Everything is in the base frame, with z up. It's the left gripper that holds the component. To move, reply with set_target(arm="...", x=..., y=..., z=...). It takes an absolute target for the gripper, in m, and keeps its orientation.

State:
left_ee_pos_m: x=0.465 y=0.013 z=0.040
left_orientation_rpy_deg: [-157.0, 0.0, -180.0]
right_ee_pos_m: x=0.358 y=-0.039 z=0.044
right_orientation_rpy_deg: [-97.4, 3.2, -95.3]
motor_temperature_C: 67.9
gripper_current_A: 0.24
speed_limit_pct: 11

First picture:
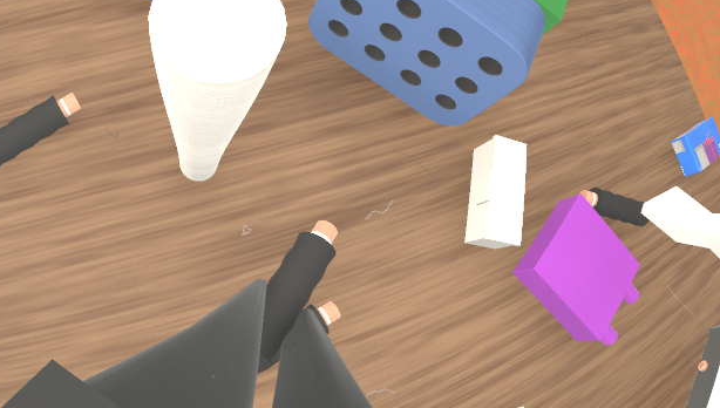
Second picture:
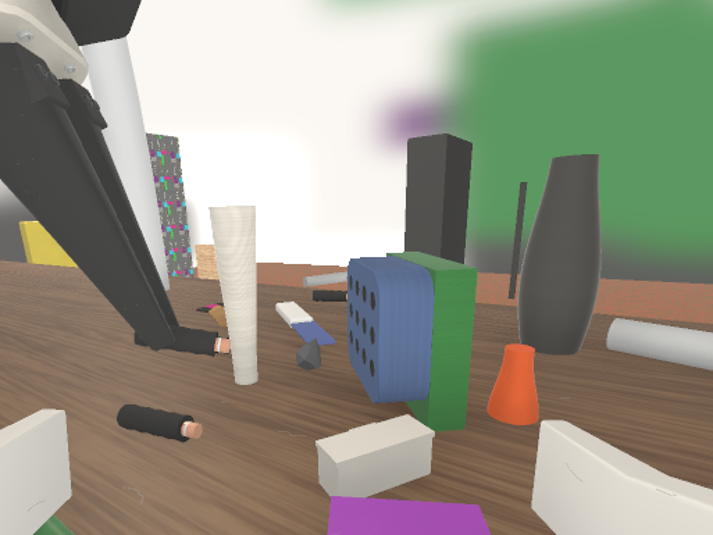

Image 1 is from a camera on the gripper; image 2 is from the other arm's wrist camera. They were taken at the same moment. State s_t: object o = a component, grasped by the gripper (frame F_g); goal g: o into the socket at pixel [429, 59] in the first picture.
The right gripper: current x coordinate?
0.358 m
